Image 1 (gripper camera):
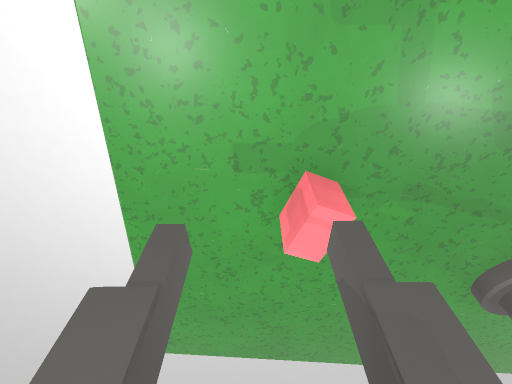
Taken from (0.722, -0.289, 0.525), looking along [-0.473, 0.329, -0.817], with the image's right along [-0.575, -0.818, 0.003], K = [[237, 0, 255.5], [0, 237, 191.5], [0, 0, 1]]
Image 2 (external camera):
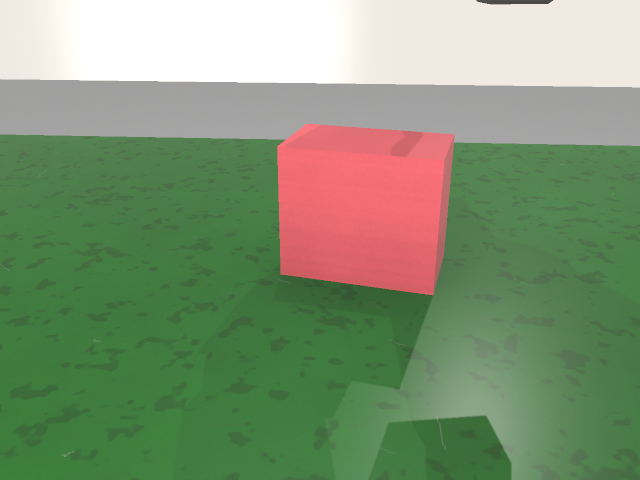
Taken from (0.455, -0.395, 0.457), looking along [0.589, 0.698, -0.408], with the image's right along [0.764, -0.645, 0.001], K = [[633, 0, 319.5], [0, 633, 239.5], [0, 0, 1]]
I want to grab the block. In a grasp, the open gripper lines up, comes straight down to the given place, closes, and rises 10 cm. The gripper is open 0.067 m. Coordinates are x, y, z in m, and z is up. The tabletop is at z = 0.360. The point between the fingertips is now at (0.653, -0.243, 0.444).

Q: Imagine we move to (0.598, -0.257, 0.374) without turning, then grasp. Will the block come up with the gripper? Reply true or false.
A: true

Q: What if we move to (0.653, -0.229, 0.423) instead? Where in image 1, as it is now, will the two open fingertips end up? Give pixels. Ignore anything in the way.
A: (179, 220) and (296, 218)

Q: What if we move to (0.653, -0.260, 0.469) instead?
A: (206, 268) and (387, 265)
